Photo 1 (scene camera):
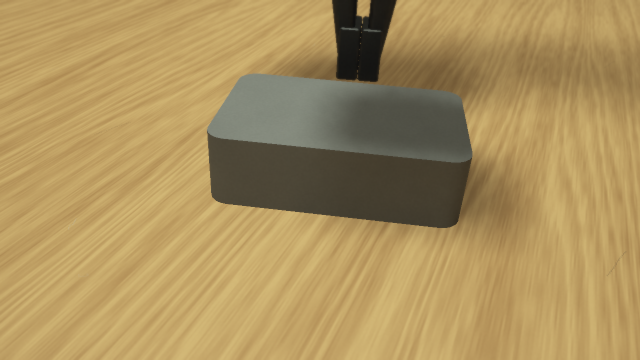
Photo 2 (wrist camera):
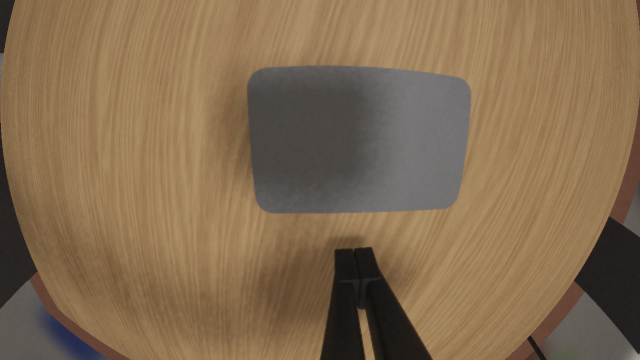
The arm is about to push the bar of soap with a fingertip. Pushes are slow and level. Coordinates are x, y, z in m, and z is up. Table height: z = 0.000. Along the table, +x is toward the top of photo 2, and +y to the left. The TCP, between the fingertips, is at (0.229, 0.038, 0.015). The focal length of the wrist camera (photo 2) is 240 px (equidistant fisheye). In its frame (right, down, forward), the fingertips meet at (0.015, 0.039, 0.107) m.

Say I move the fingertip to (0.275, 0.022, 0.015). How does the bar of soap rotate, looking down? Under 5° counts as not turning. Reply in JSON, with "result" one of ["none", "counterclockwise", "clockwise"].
{"result": "counterclockwise"}

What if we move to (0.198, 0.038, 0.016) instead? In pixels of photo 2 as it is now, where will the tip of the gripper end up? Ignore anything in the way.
(348, 306)

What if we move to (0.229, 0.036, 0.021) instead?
(358, 270)
